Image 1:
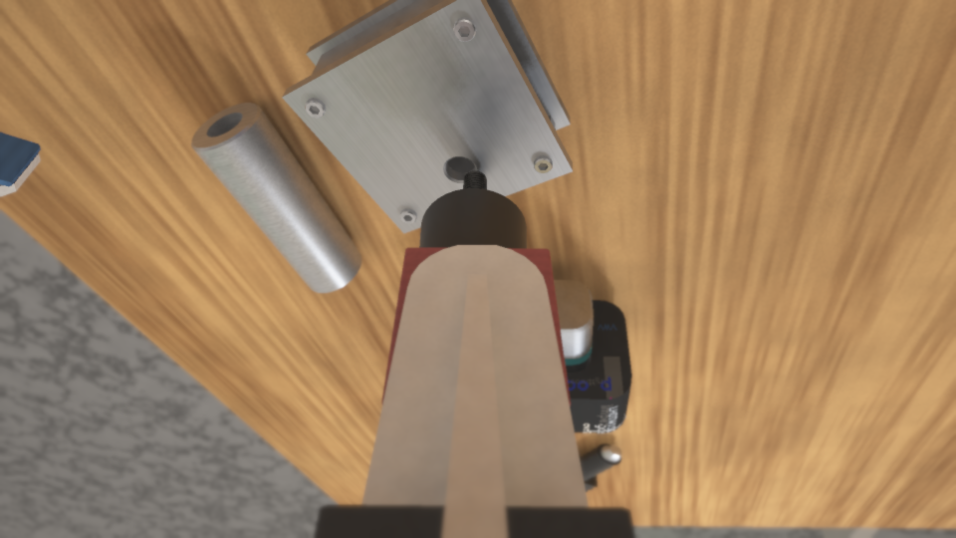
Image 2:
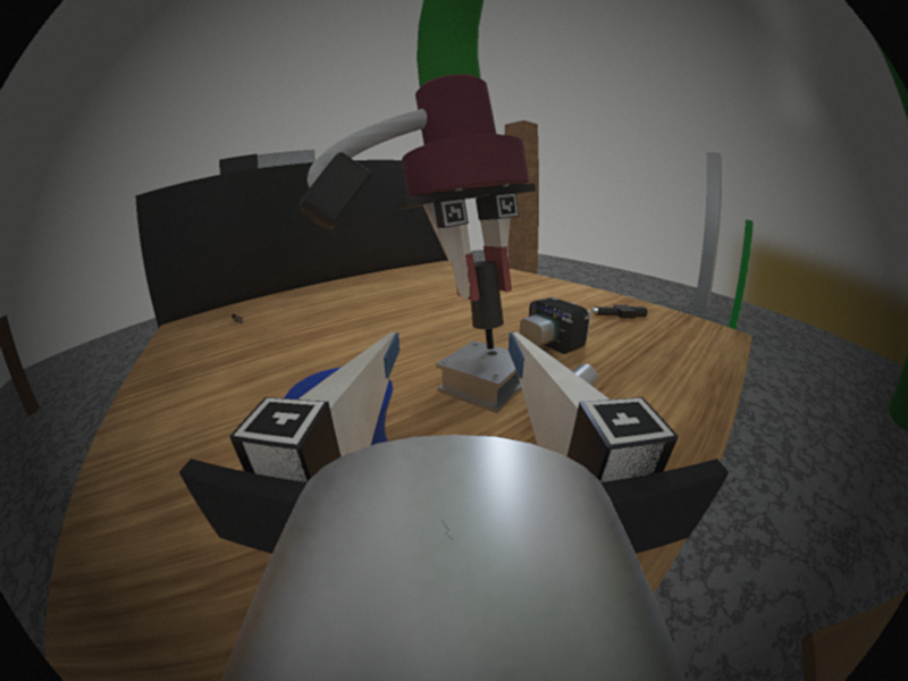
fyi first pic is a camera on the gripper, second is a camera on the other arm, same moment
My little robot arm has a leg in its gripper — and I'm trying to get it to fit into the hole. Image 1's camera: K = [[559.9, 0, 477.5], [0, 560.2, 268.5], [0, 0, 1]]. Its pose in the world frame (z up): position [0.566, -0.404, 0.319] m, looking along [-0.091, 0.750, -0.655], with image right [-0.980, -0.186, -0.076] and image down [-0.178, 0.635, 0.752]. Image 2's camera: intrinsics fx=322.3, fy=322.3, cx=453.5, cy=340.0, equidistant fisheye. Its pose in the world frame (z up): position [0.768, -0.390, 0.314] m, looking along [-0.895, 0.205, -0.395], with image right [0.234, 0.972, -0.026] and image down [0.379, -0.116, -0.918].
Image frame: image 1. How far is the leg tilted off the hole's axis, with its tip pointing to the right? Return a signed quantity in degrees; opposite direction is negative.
-3
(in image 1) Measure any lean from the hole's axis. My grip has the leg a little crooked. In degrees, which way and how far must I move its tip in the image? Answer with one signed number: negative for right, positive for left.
-3°
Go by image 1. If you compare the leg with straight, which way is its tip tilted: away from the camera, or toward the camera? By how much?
Away from the camera, 5 degrees
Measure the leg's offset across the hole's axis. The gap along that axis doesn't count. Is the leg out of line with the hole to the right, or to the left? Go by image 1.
right
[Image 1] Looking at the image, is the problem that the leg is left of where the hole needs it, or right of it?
It's right of it.
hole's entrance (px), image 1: (460, 170)
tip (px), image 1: (475, 179)
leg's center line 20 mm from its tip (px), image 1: (473, 231)
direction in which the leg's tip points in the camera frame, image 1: [0.01, -0.69, 0.72]
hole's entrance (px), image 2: (492, 353)
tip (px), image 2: (490, 348)
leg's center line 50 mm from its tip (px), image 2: (483, 284)
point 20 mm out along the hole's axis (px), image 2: (492, 328)
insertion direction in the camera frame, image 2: [0.03, 0.92, 0.40]
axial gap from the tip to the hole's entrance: 2.4 mm
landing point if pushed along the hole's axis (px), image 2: (490, 351)
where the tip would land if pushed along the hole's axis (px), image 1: (476, 173)
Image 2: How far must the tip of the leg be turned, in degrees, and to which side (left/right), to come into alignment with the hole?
6 degrees, left
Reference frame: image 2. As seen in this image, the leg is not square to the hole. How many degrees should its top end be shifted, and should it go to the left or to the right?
6 degrees, to the right
